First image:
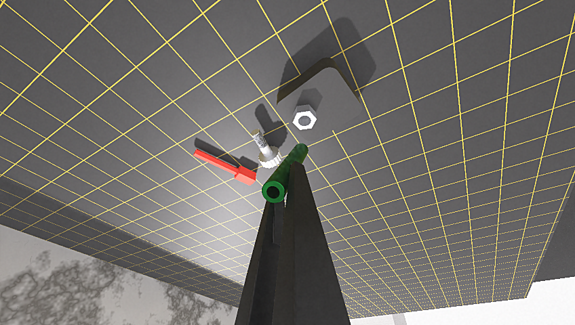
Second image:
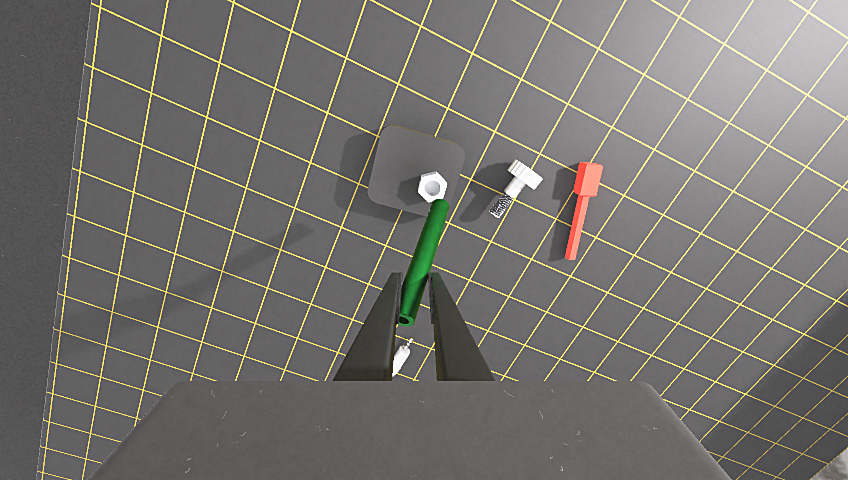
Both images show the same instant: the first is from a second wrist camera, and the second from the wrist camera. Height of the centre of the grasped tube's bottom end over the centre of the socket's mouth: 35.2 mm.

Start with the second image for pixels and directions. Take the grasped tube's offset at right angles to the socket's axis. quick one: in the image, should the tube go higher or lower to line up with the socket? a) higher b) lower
a

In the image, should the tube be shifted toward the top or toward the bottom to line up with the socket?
Toward the top

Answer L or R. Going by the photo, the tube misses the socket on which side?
R

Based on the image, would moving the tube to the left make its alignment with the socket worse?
No

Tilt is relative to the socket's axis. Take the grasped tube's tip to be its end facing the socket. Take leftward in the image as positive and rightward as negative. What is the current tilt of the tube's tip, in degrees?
-15°

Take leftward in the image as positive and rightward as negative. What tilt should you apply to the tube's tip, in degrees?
15°

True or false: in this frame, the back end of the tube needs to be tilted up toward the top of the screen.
True

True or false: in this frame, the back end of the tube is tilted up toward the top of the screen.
False

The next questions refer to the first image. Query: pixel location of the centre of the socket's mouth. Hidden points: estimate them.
[304, 120]

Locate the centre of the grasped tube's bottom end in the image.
[301, 150]

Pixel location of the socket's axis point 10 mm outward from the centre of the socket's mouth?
[305, 128]

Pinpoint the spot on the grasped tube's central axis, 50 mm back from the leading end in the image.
[286, 171]

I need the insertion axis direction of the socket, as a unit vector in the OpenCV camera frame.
[0.00, -0.72, 0.69]

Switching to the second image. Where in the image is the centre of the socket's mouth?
[432, 188]

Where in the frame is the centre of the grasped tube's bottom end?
[440, 205]

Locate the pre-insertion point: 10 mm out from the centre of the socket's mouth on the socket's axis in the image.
[433, 191]

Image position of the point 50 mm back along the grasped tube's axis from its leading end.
[418, 271]

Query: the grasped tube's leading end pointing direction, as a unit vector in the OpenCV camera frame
[0.25, -0.72, 0.65]

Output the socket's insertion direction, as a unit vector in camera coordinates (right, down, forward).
[-0.02, -0.35, 0.94]

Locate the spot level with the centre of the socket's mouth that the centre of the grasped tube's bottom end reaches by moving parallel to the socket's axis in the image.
[437, 192]

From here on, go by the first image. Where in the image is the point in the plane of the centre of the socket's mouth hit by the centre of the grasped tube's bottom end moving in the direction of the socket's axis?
[299, 122]

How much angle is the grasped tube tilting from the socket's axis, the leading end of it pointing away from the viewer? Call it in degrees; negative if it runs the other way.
30

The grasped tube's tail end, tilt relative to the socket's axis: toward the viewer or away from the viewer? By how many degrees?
toward, 30°
